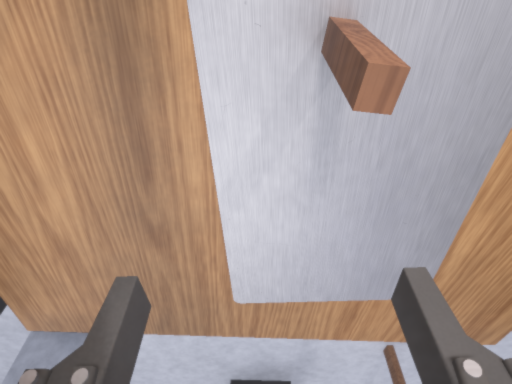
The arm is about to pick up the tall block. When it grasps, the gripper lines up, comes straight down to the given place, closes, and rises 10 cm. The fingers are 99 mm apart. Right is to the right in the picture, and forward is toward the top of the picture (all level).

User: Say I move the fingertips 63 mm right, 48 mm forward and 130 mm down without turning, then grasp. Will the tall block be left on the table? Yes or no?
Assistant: No

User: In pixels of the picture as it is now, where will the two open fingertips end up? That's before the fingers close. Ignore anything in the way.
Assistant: (286, 63) and (450, 54)

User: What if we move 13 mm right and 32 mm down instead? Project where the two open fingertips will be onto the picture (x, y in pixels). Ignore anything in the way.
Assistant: (190, 233) and (401, 225)

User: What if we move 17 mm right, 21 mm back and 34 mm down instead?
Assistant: (203, 257) and (395, 251)

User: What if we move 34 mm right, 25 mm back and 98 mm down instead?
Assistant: (240, 187) and (386, 182)

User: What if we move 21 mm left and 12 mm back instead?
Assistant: (101, 308) and (336, 302)

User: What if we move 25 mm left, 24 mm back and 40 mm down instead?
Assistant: (128, 253) and (311, 247)

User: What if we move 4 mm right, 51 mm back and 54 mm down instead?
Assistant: (192, 263) and (350, 258)

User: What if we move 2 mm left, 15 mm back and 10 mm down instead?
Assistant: (154, 292) and (376, 285)

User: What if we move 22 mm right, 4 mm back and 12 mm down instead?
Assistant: (206, 272) and (435, 265)
